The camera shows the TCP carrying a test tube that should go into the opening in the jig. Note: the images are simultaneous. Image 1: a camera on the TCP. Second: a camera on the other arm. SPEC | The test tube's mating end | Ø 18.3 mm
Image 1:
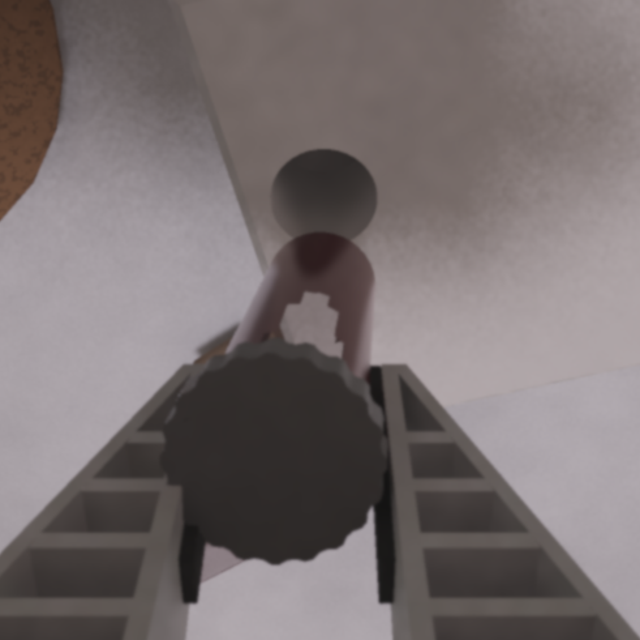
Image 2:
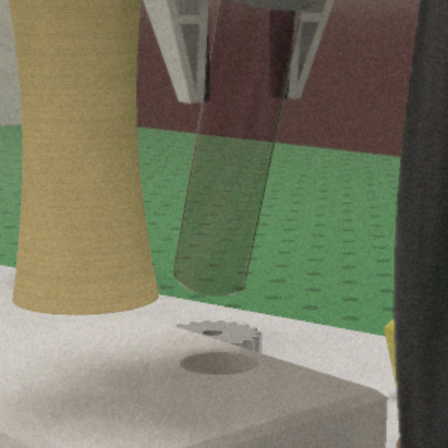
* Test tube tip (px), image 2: [208, 280]
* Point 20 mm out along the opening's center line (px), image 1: [323, 251]
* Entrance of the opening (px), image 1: [323, 199]
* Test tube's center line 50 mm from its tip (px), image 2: [245, 85]
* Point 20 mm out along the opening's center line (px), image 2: [218, 284]
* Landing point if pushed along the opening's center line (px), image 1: [321, 231]
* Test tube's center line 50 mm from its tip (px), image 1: [295, 380]
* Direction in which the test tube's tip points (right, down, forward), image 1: [0.06, -0.29, 0.96]
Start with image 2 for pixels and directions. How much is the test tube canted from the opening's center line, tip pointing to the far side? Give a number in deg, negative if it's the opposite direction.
+13.3
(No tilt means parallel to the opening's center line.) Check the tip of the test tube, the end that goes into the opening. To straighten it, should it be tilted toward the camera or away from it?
Toward the camera
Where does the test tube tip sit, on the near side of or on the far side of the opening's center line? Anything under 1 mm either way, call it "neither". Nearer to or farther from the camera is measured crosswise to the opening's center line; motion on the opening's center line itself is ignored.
Far side
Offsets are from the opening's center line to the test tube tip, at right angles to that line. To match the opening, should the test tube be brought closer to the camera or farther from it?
Closer
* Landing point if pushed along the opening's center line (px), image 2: [209, 356]
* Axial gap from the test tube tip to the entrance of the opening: 19.5 mm
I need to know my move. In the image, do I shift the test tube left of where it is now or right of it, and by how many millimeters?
Right of it, 2.4 mm
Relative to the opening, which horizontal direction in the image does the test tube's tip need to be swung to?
Right
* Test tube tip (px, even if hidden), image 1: [321, 284]
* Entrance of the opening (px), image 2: [218, 363]
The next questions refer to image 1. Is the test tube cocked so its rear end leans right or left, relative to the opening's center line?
Left
